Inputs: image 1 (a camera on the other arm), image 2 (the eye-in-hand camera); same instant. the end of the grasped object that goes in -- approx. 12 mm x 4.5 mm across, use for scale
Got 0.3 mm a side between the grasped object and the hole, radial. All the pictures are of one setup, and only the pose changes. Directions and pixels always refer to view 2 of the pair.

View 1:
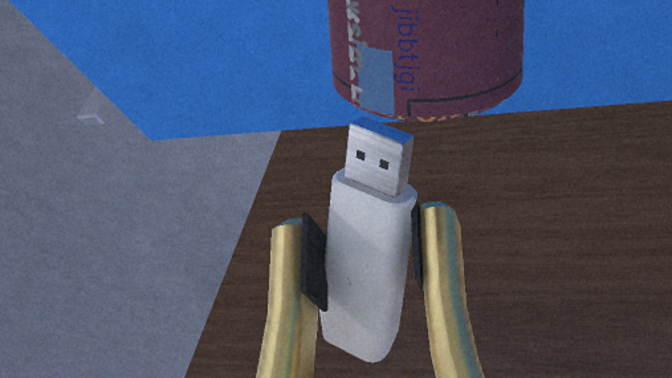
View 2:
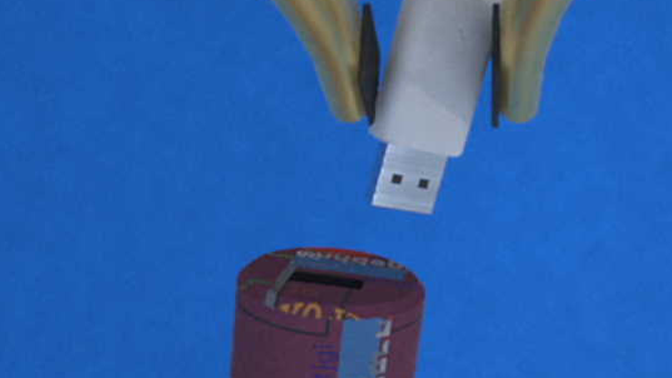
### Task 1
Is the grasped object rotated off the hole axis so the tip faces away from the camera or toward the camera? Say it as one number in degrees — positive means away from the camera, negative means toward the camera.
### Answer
1.3
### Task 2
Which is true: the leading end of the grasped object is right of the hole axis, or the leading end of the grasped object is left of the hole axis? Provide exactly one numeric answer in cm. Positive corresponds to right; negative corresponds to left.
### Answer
1.10
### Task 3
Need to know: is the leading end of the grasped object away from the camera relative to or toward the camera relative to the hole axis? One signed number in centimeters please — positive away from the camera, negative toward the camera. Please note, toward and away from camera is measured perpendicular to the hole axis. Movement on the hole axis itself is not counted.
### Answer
0.86

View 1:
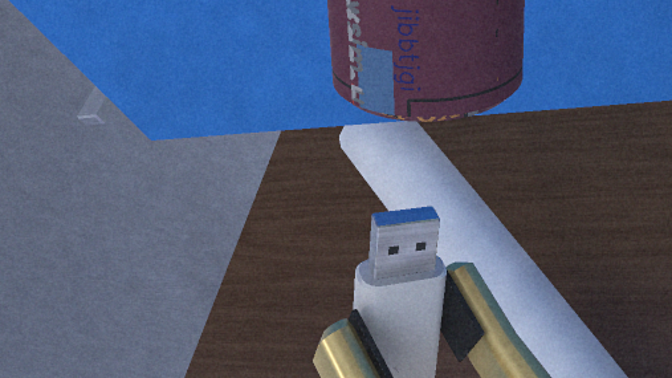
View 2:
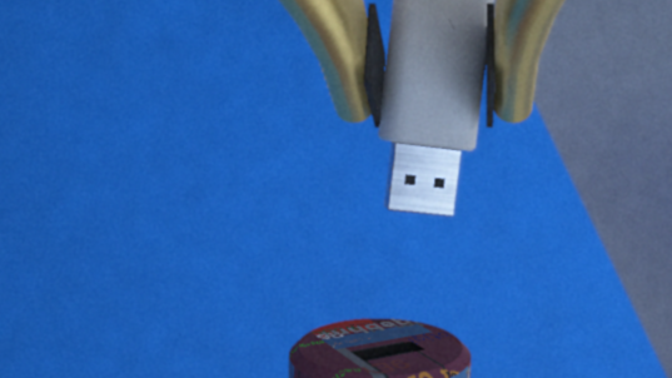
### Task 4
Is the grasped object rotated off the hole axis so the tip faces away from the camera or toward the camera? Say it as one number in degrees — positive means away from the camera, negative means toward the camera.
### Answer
-4.2
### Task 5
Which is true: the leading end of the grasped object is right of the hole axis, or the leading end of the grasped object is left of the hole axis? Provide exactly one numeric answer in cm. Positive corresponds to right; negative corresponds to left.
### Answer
0.42
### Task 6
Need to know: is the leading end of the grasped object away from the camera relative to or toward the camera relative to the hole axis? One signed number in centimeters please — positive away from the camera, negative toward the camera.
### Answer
0.28

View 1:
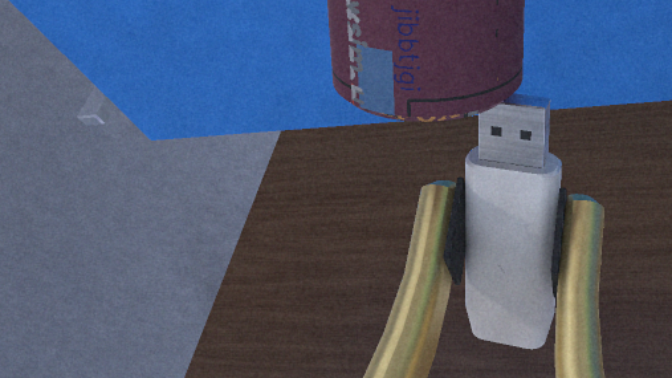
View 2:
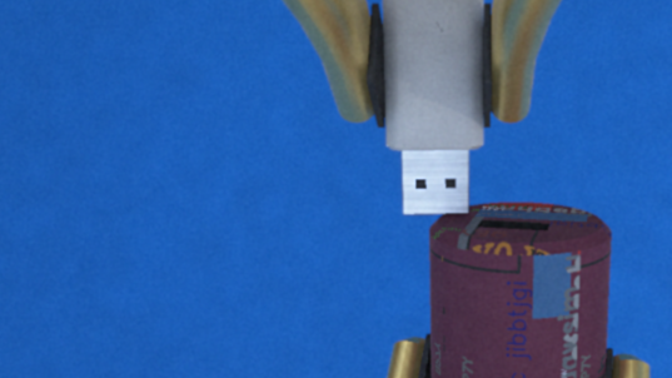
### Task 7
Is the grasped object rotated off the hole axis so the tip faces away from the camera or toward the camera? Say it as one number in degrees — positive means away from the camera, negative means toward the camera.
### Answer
0.0
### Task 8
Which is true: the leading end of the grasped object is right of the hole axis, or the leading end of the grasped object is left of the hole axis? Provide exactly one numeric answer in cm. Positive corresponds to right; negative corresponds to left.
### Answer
-1.42
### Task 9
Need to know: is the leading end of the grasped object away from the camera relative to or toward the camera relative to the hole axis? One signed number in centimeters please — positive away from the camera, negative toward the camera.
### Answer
0.36

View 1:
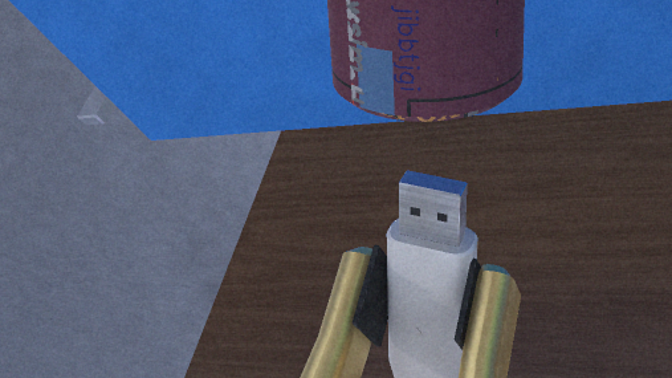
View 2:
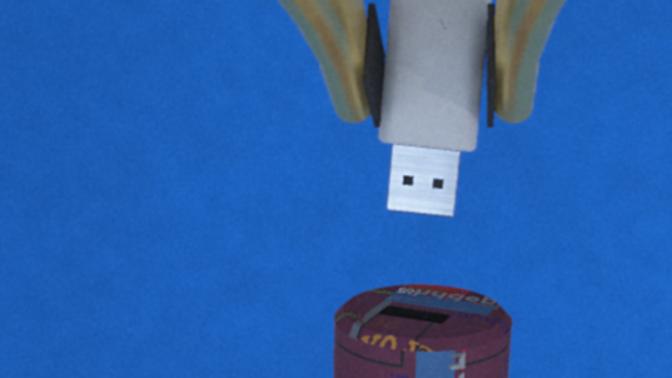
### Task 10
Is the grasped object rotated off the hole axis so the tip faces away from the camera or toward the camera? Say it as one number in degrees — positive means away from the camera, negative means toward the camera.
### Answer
-3.8
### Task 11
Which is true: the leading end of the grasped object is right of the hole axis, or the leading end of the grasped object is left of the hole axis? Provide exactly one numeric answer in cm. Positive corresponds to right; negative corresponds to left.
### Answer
0.05
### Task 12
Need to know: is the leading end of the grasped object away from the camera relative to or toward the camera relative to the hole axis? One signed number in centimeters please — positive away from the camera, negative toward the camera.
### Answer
0.15
